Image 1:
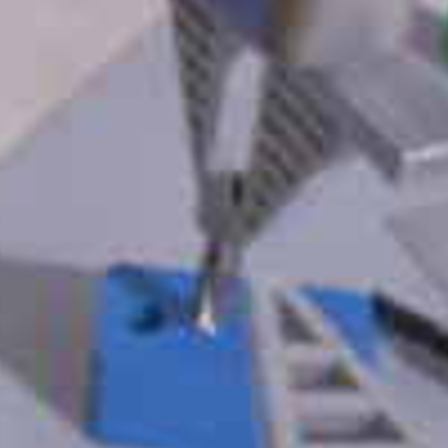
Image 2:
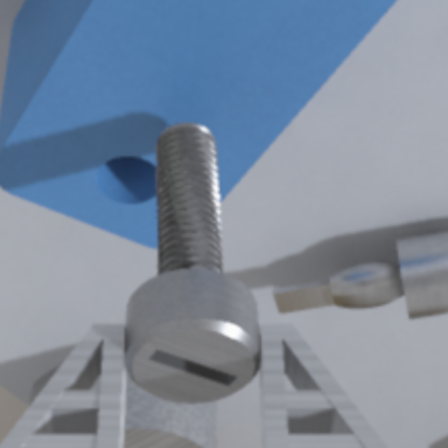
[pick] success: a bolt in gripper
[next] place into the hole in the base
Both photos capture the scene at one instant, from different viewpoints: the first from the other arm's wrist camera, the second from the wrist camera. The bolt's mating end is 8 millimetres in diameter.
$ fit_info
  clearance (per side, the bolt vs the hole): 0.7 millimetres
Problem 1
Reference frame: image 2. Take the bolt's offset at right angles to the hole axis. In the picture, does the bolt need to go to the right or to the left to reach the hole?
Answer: It needs to go to the left.
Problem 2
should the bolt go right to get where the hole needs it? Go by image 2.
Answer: no
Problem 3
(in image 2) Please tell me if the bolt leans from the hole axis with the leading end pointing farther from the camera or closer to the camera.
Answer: farther
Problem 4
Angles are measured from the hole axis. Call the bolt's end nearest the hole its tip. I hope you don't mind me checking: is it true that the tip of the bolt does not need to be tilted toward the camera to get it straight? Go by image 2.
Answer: No
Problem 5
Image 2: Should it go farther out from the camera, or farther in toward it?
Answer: Farther out from the camera, 11 mm.
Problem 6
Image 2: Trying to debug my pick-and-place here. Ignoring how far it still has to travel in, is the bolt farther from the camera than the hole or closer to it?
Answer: Closer
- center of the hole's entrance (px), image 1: (145, 318)
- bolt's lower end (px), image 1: (206, 317)
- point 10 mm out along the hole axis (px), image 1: (149, 286)
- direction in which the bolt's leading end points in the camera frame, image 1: [-0.05, 0.70, 0.71]
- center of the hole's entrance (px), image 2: (129, 180)
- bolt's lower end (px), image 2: (186, 144)
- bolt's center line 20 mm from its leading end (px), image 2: (189, 257)
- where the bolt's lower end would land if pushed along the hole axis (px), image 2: (186, 122)
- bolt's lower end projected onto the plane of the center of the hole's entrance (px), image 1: (204, 330)
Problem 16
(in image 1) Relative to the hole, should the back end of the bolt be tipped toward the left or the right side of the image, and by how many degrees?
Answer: Toward the left side, 2.5 degrees
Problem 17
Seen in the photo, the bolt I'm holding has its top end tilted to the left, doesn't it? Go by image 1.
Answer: No
